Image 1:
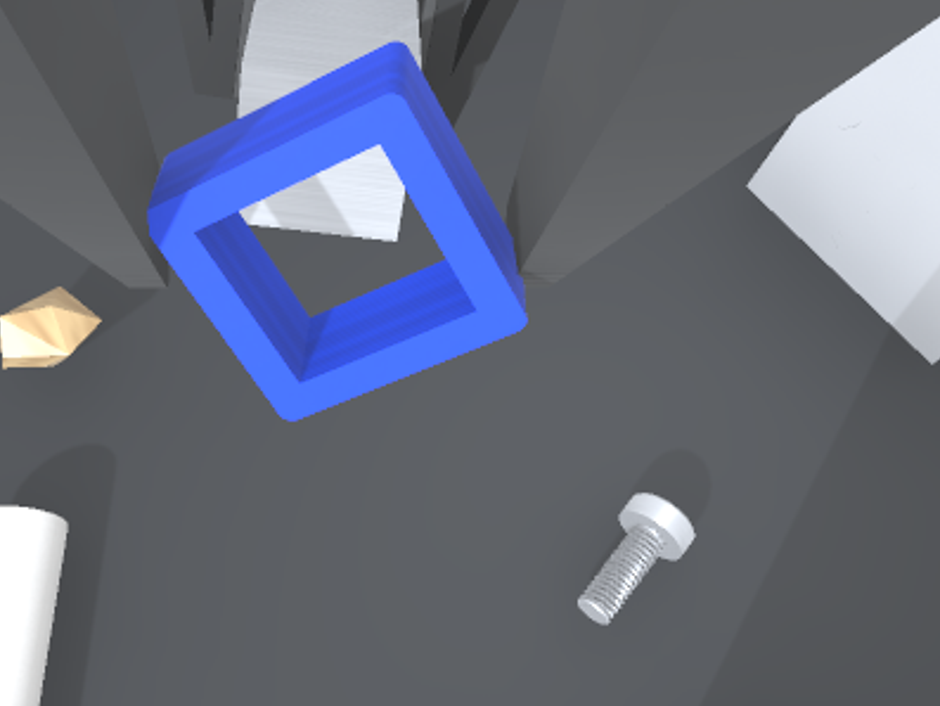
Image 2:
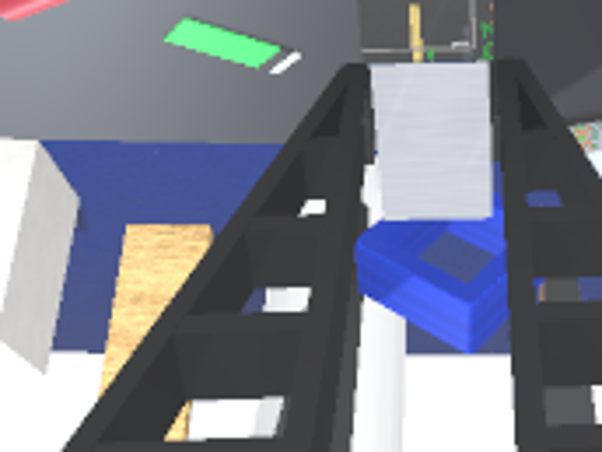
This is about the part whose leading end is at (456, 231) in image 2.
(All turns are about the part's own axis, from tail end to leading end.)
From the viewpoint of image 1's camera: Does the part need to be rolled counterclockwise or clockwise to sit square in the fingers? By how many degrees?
clockwise, 29 deg

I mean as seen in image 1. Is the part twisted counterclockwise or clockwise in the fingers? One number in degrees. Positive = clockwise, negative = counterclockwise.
-29

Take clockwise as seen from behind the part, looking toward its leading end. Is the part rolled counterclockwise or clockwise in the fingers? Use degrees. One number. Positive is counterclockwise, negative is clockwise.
29
